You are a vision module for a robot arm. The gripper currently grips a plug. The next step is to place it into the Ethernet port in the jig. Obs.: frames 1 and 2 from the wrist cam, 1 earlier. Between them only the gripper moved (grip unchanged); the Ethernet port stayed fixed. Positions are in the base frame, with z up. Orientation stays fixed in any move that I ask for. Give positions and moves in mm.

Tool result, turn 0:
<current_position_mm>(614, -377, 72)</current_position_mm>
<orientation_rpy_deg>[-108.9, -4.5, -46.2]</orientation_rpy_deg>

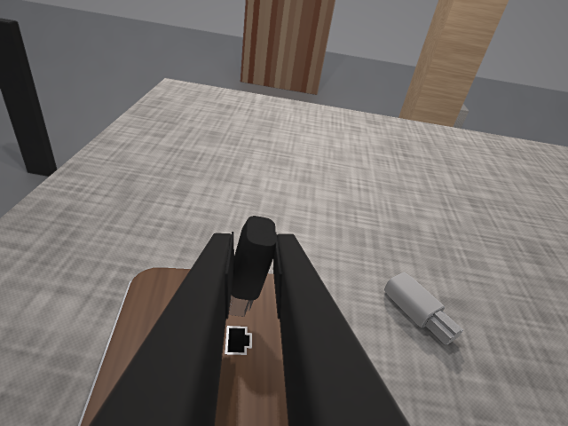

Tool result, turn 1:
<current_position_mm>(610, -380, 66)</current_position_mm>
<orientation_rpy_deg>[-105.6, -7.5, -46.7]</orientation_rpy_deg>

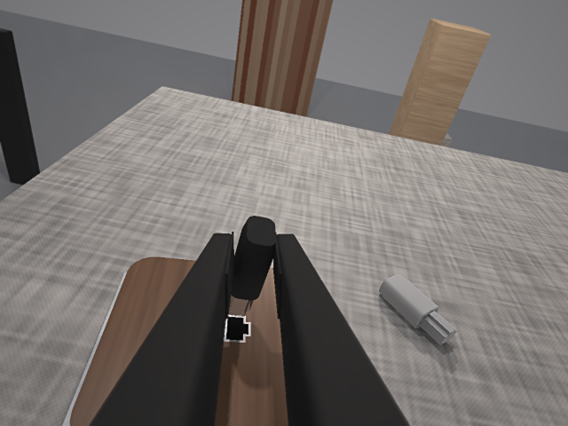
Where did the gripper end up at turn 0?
(614, -377, 72)

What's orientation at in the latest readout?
[-105.6, -7.5, -46.7]

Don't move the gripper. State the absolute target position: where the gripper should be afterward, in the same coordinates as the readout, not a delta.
(610, -380, 66)
